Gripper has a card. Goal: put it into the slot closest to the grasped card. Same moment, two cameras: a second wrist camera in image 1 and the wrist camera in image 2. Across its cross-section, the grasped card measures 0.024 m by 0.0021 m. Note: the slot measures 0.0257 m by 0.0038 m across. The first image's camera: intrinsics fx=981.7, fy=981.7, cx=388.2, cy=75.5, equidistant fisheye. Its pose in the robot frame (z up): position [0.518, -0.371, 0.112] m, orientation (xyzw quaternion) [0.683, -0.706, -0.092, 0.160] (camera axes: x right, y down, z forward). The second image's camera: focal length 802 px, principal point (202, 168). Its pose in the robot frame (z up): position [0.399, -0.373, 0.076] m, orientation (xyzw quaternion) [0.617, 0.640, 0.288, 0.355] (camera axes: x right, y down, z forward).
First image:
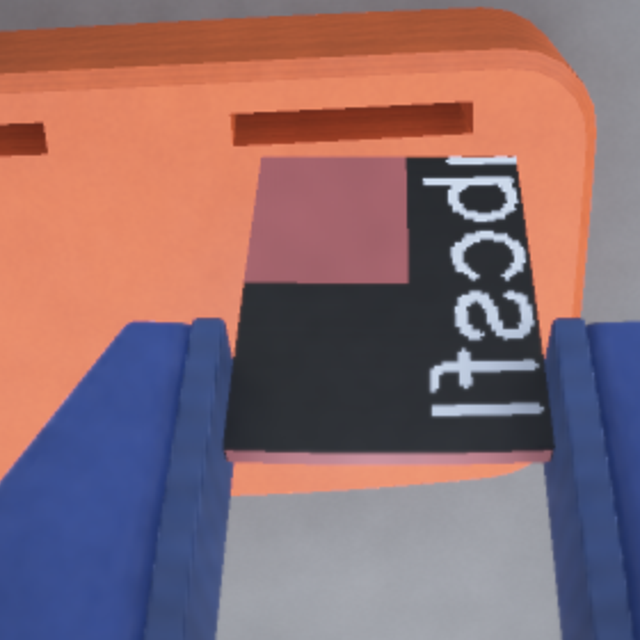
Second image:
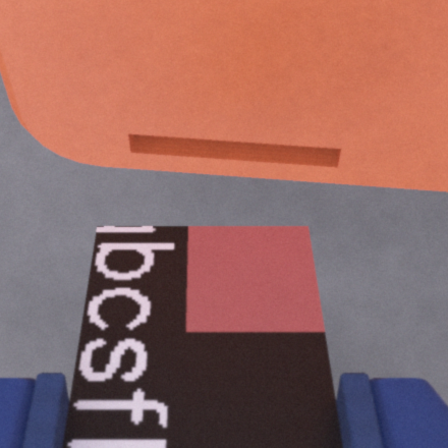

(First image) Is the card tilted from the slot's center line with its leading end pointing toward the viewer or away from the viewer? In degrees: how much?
toward, 16 deg
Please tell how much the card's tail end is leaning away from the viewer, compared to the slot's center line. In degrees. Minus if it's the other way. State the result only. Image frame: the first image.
16
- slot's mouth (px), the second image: (233, 150)
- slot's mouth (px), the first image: (353, 124)
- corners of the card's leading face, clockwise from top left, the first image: (261, 154), (515, 154), (513, 171), (263, 171)
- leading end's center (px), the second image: (202, 231)
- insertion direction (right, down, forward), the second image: [0.10, -0.81, 0.58]
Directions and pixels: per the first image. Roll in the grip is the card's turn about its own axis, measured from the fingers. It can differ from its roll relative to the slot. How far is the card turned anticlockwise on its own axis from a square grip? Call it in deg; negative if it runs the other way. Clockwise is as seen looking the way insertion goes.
0
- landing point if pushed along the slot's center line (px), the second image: (212, 152)
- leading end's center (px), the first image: (388, 163)
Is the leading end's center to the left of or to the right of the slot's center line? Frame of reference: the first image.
right
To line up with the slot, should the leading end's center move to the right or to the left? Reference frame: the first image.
left
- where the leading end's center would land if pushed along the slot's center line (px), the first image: (377, 116)
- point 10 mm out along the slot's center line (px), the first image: (360, 165)
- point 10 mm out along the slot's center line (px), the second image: (226, 220)
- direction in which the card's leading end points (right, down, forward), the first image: [0.00, -0.61, 0.79]
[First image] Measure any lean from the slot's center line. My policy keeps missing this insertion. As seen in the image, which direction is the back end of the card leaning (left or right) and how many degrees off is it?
Left, 8 degrees
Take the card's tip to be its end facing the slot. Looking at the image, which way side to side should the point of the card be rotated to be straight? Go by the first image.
Left
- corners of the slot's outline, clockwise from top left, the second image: (128, 133), (341, 148), (337, 167), (130, 152)
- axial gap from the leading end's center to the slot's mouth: 0.0114 m
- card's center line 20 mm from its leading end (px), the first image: (388, 331)
